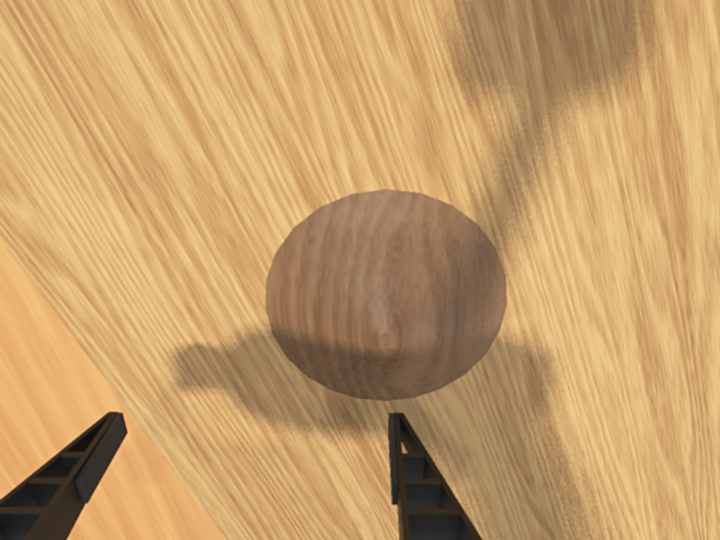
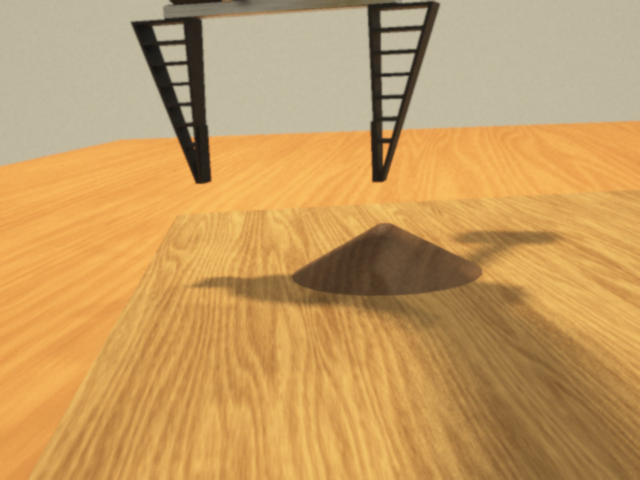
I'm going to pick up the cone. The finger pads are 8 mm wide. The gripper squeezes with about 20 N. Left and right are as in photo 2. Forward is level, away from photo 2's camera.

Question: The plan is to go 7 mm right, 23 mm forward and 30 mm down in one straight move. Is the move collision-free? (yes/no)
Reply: no
